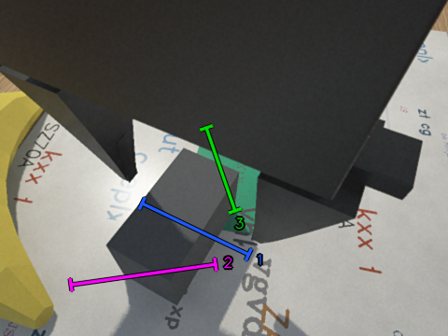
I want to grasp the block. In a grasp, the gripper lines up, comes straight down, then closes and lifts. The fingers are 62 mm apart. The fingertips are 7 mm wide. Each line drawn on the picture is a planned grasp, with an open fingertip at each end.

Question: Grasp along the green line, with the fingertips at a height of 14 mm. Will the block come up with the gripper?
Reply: No.
